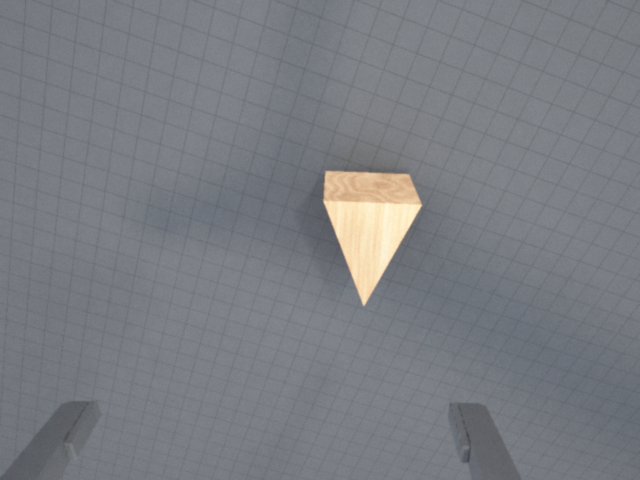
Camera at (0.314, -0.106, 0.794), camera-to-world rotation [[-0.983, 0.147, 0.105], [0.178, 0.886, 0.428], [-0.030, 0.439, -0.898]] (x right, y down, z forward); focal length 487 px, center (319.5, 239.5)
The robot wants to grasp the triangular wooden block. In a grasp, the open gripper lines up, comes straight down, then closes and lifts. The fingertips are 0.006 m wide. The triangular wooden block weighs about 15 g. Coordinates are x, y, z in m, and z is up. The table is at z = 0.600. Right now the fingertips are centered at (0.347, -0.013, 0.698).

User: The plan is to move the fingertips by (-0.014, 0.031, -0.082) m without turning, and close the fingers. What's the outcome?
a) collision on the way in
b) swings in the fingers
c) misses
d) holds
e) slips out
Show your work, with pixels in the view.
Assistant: Open fingertips: (234, 318) and (445, 318)
Their height above the table: 0.016 m
Way in: clear.
Between the pads: nothing. They close 0.015 m to the side of it.
Answer: c
